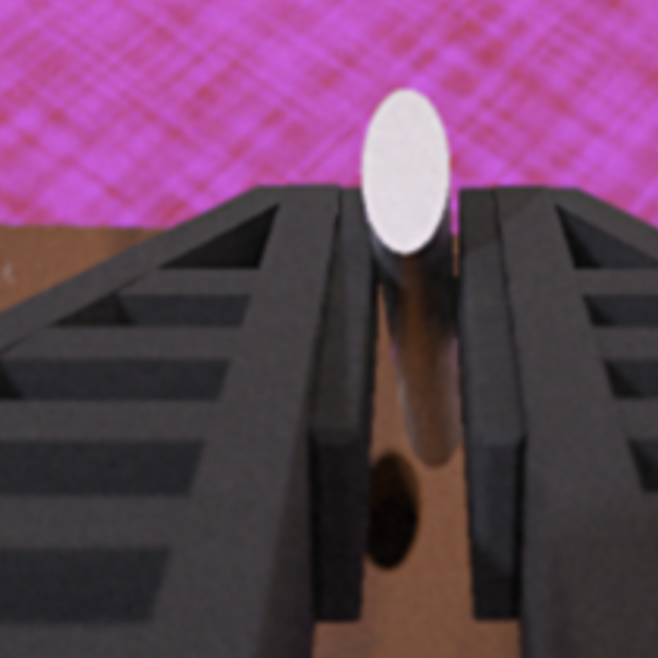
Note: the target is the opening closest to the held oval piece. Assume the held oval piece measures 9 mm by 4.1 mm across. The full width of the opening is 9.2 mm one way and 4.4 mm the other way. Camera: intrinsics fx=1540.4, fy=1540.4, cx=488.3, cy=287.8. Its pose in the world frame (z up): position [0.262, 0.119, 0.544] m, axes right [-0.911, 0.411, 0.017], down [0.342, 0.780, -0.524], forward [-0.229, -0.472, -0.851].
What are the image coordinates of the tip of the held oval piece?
(434, 403)
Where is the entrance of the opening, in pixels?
(390, 508)
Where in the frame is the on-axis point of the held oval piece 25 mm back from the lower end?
(410, 212)
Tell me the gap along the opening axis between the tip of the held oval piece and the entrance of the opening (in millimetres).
13.9 mm
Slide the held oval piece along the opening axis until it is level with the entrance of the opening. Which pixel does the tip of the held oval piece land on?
(436, 491)
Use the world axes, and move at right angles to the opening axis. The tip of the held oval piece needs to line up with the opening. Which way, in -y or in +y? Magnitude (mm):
-y, 0.2 mm
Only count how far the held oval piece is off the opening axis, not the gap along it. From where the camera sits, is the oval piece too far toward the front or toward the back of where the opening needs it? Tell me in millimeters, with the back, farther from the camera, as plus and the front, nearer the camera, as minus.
+1.0 mm
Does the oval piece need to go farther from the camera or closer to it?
Closer to the camera, by 1.0 mm.
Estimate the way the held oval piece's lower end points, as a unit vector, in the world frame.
[-0.07, -0.07, -1.00]
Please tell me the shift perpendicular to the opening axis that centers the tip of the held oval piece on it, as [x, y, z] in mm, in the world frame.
[3.6, -0.2, 0.0]
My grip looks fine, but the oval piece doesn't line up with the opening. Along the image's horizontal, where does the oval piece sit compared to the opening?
To the right of it.
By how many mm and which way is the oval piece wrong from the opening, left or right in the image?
3.4 mm right
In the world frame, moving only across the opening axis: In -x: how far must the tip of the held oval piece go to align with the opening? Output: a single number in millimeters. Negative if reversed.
-3.6
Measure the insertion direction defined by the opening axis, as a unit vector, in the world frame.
[0.00, 0.00, -1.00]
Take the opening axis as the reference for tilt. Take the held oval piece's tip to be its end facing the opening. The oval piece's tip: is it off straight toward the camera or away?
Away, by 5°.
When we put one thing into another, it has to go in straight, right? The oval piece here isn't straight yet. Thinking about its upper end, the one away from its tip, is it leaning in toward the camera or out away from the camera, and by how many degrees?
In toward the camera, 5 degrees.
